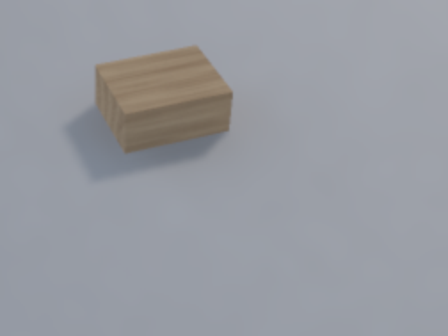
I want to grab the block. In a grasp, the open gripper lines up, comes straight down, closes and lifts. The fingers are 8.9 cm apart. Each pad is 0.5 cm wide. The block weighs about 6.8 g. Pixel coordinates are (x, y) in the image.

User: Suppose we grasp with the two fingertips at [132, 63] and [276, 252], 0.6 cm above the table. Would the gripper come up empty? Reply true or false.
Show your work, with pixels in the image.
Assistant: Way in: clear.
The fingers overlap it by 0.7 cm from their tips.
Width at the pads: 2.6 cm
Once gripped, the pads press on it head-on.
Weight: about 6.8 g
Center of mass: [161, 97], 0.1 cm horizontally from the middle of where it's gripped
The pads can hold that.
Answer: false
